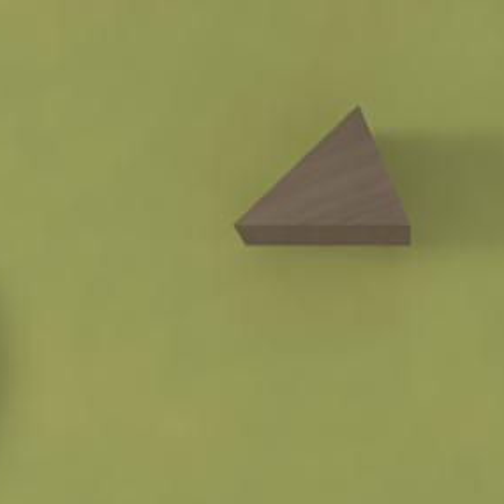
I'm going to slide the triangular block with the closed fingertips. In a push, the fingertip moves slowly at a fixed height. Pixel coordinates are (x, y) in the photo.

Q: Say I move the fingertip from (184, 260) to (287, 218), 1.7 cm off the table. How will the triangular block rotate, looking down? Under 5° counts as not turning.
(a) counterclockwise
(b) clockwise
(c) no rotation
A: c
